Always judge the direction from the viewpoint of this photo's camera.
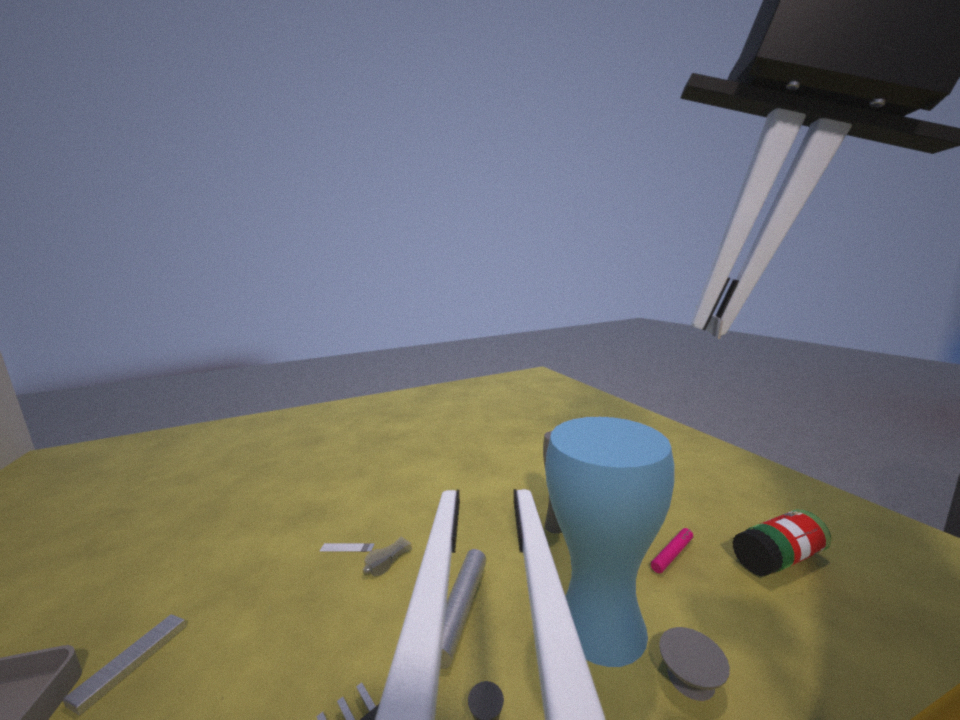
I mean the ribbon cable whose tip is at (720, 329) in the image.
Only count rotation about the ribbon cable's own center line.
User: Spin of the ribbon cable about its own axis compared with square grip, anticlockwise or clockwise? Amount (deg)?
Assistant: 17 degrees anticlockwise

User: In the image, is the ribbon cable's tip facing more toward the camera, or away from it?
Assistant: toward

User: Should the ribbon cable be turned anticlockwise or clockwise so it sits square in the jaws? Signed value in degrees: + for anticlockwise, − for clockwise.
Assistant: -17
